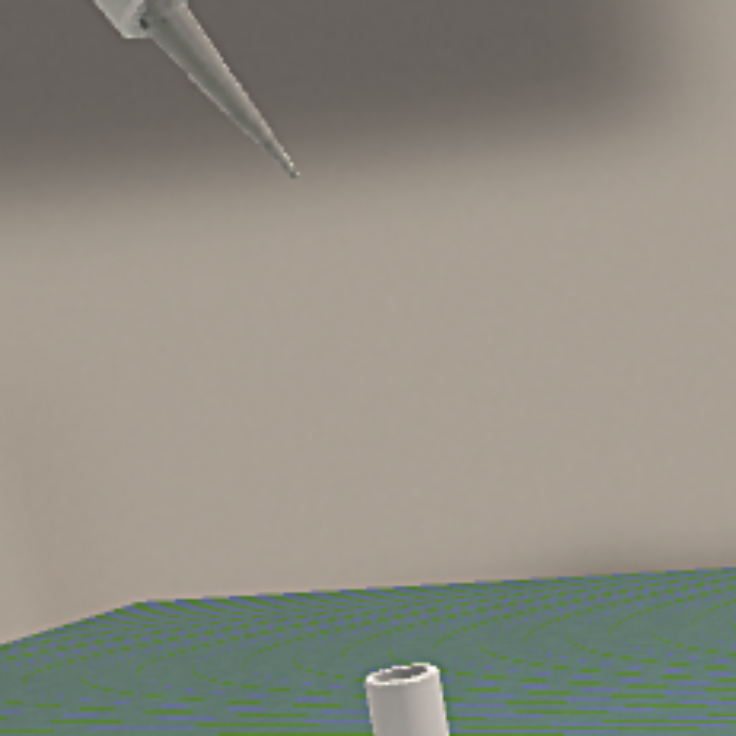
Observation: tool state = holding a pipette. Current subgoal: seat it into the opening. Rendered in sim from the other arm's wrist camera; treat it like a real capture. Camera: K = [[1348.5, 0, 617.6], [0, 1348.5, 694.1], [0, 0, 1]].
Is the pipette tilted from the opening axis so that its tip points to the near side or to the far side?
near side

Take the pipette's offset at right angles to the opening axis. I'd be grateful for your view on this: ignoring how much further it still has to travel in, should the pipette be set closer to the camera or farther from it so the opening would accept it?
closer

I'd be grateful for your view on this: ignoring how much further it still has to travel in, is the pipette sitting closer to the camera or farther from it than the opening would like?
farther

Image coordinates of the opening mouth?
(401, 673)

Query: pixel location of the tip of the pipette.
(295, 176)

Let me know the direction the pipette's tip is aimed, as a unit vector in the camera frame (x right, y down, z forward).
[0.63, 0.76, 0.16]

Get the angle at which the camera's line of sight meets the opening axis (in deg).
78°

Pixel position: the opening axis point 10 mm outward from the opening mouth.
(391, 619)

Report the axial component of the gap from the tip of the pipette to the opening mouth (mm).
88.5 mm

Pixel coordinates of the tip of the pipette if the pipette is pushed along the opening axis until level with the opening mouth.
(381, 656)

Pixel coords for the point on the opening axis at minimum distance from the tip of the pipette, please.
(309, 157)
